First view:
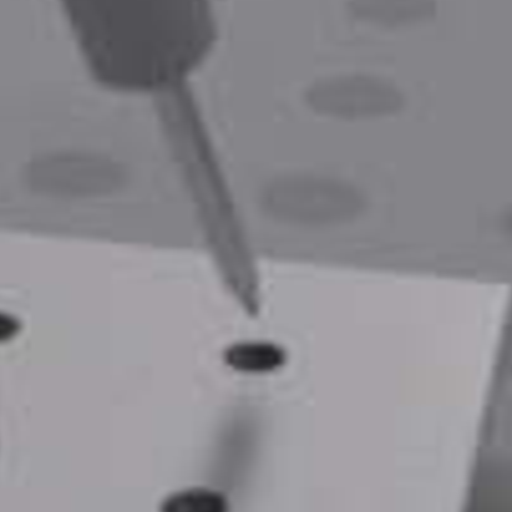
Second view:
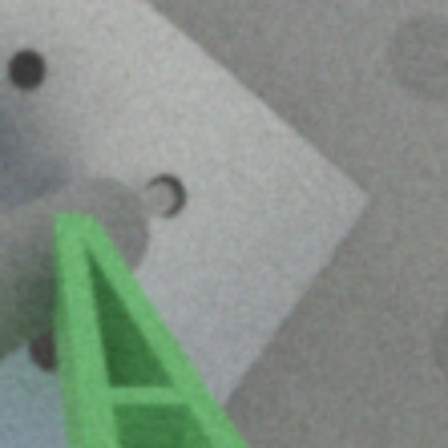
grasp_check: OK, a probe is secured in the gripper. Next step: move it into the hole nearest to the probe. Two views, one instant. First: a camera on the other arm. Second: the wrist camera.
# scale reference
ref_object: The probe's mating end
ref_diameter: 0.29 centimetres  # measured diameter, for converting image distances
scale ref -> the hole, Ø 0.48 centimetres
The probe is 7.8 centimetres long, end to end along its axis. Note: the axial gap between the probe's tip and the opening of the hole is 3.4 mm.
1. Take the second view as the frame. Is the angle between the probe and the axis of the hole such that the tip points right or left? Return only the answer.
right
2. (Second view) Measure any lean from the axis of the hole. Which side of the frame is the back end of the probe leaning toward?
Left
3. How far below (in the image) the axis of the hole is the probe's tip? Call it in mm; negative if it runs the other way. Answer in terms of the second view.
-0.5
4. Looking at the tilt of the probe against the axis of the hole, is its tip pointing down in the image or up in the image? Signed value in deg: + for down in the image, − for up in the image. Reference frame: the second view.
-5
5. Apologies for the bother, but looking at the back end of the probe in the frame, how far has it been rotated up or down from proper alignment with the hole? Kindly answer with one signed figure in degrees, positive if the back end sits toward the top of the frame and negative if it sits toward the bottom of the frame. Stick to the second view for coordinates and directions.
-5°
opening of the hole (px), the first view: (254, 357)
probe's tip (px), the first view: (255, 315)
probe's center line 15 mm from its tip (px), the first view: (202, 176)
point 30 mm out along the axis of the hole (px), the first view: (259, 3)
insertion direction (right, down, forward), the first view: [-0.03, 0.89, 0.45]
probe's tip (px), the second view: (171, 192)
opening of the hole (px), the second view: (166, 195)
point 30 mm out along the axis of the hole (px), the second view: (202, 208)
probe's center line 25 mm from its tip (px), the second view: (111, 224)
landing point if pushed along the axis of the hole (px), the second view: (168, 191)
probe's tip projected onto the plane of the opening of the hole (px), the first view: (254, 353)
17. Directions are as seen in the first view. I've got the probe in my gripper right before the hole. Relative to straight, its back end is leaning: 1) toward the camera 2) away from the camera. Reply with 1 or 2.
1
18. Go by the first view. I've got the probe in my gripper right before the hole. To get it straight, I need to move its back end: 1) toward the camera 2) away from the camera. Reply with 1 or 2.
2
